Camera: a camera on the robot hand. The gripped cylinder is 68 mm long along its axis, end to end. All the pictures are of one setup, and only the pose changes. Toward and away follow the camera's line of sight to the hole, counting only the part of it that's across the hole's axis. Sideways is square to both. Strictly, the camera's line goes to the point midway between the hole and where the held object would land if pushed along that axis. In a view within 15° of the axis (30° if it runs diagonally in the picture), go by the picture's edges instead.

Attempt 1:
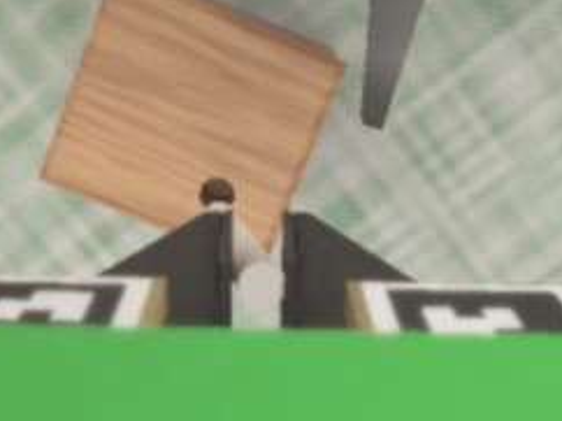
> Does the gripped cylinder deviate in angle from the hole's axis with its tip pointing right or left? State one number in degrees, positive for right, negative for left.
-6.0
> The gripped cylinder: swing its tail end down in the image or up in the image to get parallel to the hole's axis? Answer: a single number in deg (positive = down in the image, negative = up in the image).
1.7
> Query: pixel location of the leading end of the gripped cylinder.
(219, 216)
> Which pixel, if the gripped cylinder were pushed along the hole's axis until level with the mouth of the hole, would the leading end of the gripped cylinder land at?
(223, 201)
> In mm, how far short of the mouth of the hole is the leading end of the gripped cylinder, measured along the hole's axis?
Unclear when looking along the axis: probably 16 to 36 mm. A side view would settle it.

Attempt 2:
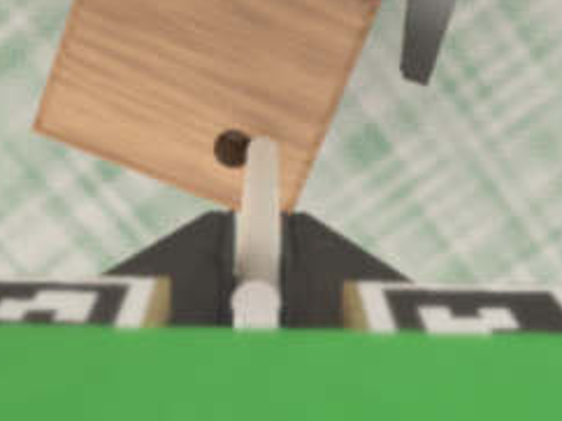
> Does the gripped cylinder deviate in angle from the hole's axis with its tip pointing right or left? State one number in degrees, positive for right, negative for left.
0.5
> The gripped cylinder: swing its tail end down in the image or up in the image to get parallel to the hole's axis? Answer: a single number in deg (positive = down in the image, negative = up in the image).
-2.6
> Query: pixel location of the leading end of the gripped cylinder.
(262, 151)
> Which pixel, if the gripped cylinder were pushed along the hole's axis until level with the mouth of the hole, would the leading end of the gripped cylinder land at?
(262, 150)
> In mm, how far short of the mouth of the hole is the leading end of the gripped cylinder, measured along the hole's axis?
Unclear when looking along the axis: probably 0 to 15 mm. A side view would settle it.

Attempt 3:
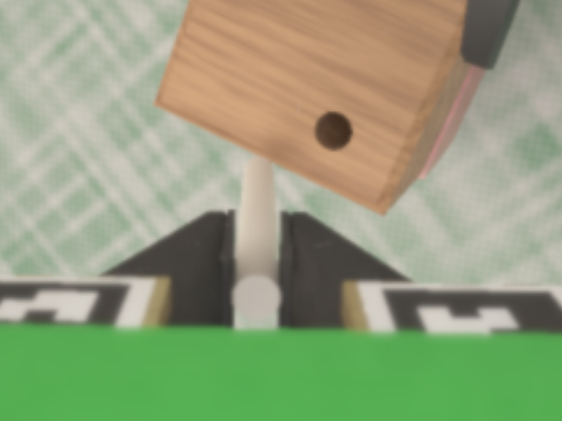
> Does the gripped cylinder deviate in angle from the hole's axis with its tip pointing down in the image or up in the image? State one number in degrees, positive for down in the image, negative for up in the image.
-9.5
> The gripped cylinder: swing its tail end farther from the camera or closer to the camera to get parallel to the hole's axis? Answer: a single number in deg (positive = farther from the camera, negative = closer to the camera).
15.0
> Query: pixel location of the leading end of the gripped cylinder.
(258, 171)
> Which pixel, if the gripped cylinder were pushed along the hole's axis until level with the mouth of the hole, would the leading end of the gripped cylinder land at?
(273, 162)
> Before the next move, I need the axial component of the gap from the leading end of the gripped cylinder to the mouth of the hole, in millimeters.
8.5

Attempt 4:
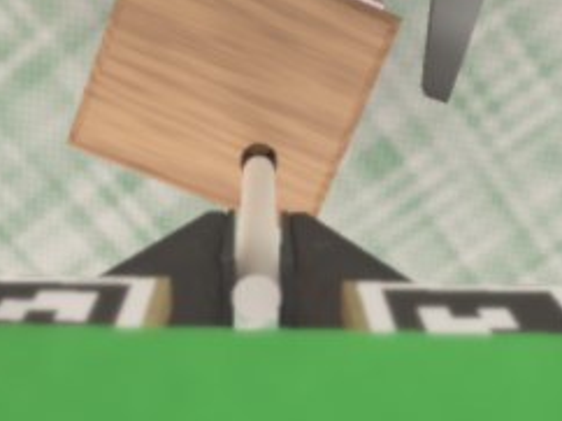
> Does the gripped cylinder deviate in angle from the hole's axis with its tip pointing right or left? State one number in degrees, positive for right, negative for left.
0.0
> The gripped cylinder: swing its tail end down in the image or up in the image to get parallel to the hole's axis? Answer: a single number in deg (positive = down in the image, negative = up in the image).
0.0
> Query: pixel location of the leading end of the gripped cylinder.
(258, 171)
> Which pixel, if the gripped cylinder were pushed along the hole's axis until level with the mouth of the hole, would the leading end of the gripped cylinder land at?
(259, 161)
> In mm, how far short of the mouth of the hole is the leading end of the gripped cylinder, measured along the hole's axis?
Unclear when looking along the axis: probably 4 to 23 mm. A side view would settle it.

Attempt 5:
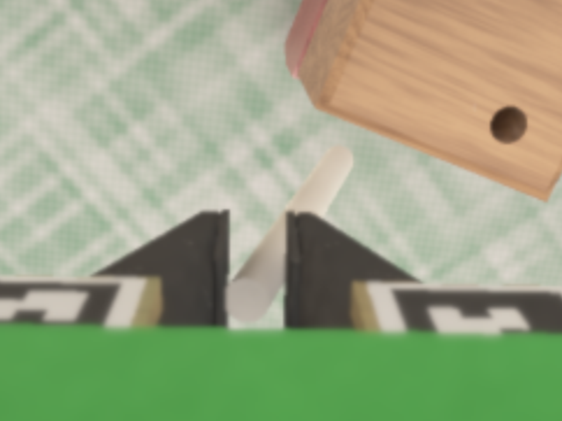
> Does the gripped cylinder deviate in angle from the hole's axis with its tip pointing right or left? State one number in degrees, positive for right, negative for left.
14.8
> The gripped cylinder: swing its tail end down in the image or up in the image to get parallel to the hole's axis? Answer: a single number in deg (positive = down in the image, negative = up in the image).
0.3
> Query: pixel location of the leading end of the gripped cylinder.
(338, 160)
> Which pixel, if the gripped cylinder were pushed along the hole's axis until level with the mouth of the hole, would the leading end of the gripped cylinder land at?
(332, 147)
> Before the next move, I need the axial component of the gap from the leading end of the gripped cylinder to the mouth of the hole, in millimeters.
9.7
